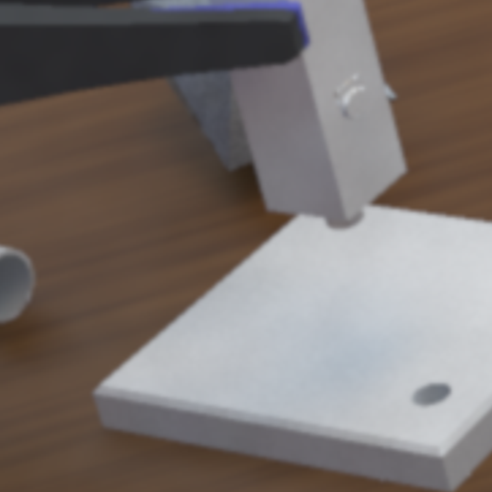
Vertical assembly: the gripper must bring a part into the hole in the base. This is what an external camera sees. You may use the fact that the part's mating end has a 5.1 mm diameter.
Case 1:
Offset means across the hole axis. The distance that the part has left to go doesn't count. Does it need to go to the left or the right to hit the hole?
right
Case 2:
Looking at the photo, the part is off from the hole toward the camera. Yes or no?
No
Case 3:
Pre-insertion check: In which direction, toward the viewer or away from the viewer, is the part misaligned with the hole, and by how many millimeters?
Away from the viewer, 12.4 mm
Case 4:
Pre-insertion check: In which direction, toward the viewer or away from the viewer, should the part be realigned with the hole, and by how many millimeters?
Toward the viewer, 12.4 mm
